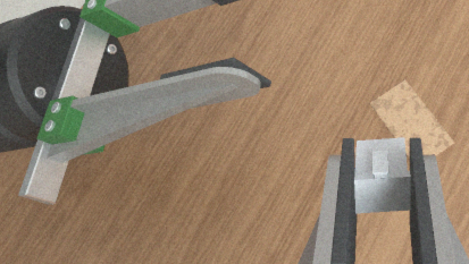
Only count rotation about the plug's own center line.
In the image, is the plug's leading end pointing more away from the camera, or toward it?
Away

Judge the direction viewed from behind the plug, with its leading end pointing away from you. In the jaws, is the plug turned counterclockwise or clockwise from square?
Counterclockwise
